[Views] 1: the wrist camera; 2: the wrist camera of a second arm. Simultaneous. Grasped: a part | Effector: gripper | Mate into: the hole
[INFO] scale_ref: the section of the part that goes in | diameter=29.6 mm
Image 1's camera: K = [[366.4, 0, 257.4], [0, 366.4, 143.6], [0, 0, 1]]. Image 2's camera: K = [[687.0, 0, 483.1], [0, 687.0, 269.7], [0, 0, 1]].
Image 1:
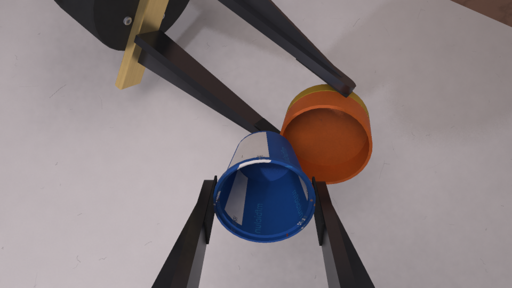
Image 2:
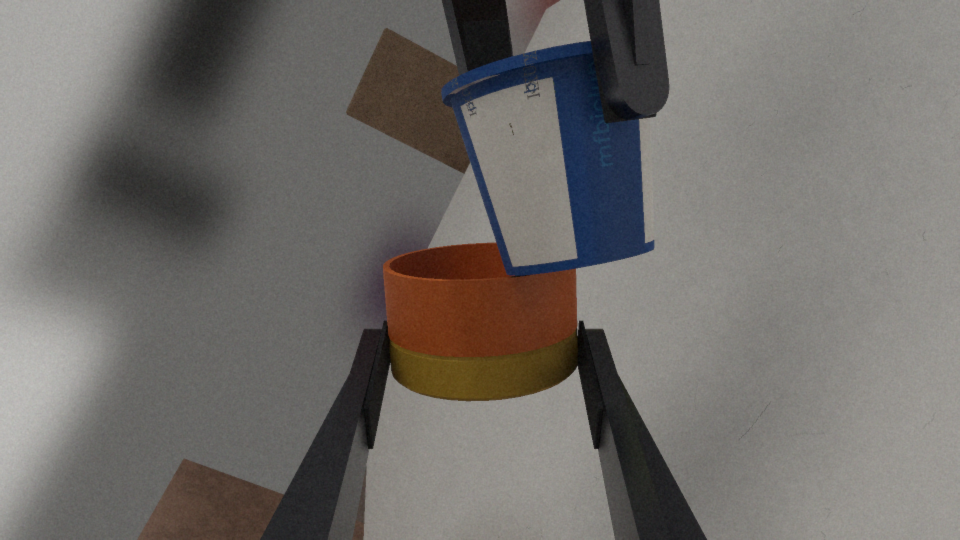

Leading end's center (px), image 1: (264, 157)
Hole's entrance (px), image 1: (324, 147)
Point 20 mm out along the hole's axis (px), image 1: (321, 171)
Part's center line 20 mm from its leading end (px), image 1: (264, 179)
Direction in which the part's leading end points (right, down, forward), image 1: [0.02, -0.47, 0.88]
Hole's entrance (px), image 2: (479, 259)
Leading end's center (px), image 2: (579, 260)
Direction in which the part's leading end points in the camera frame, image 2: [0.18, 0.98, 0.08]
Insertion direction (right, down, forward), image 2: [0.05, 0.98, 0.21]
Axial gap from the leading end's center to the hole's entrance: 2.9 mm
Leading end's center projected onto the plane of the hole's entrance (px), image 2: (579, 274)
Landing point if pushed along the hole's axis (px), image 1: (265, 154)
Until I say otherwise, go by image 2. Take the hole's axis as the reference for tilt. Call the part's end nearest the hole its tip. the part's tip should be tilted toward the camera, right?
no
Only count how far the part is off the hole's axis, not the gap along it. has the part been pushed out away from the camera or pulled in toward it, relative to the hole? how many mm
pulled in toward the camera, 20.2 mm
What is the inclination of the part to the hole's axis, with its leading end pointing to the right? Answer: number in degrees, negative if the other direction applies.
8
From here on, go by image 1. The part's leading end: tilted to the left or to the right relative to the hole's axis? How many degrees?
10 degrees left
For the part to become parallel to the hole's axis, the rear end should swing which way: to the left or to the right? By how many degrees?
10 degrees left
